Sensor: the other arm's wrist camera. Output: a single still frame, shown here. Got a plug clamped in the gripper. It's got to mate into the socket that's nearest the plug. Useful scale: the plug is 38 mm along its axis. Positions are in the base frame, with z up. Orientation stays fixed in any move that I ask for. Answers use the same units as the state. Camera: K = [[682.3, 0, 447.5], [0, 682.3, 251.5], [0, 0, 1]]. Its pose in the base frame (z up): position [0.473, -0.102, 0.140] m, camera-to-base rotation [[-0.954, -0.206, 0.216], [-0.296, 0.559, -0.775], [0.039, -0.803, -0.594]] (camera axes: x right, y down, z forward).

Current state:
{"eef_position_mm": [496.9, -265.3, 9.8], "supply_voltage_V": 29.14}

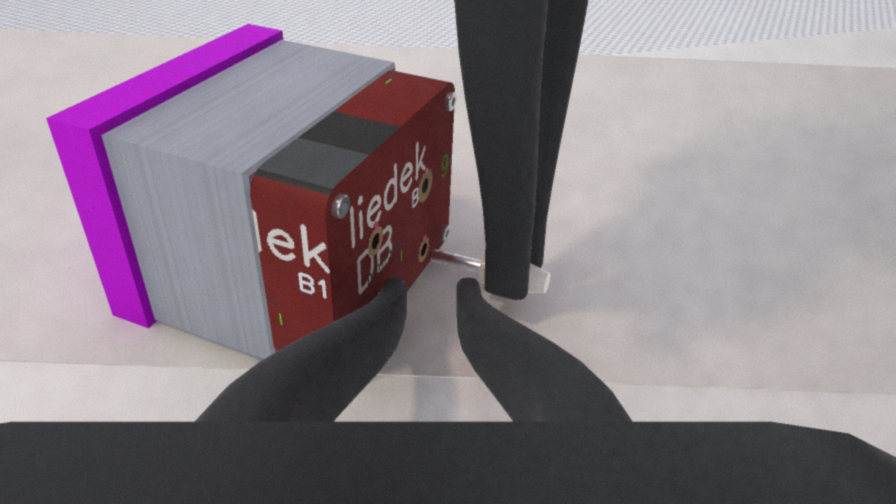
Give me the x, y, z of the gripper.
[496.9, -265.3, 9.8]
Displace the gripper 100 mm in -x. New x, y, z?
[396.9, -265.3, 9.8]
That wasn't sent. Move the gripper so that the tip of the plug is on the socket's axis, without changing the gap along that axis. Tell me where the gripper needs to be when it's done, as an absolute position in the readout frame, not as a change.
[496.9, -265.4, 10.8]
